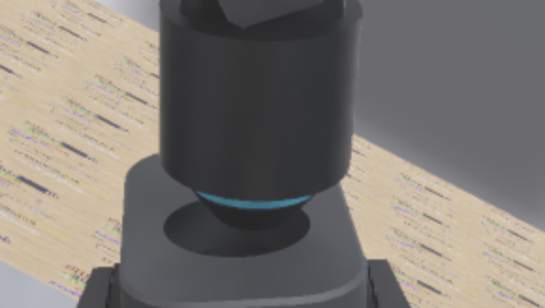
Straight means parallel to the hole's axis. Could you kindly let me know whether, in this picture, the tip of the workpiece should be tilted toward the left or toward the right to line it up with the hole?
The tip should be tilted toward the right.

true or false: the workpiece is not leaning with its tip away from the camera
false

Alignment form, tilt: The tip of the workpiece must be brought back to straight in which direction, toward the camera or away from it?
The tip must be brought back 4° toward the camera.

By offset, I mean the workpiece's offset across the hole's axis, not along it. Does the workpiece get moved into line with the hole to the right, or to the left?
left

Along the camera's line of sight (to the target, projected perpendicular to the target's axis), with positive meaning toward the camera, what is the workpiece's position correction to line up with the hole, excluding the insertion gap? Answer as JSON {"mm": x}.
{"mm": -2.5}
